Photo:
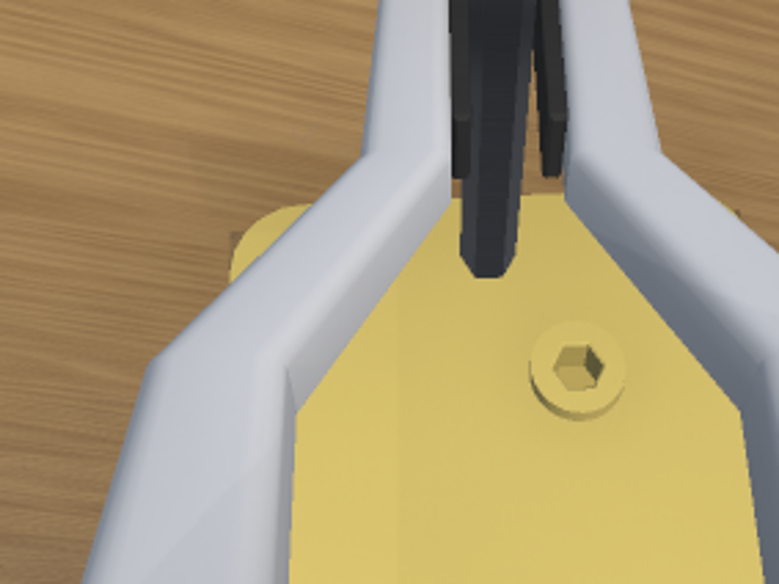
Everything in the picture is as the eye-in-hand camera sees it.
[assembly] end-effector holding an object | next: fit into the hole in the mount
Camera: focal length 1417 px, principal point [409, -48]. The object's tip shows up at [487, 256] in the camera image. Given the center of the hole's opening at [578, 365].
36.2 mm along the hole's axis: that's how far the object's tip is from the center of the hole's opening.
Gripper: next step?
Roll the object 2° counterclockwise, as seen from its back end. Move the object 14 mm right and 3 mm away from the camera. Then push it straight in.
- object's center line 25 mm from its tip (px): [493, 150]
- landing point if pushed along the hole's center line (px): [482, 369]
